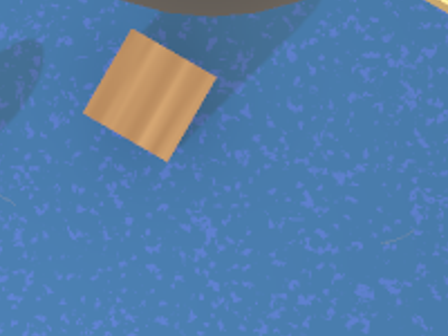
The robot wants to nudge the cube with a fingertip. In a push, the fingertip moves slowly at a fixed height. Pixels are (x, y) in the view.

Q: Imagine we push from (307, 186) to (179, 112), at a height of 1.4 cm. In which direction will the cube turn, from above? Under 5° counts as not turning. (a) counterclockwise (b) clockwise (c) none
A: c
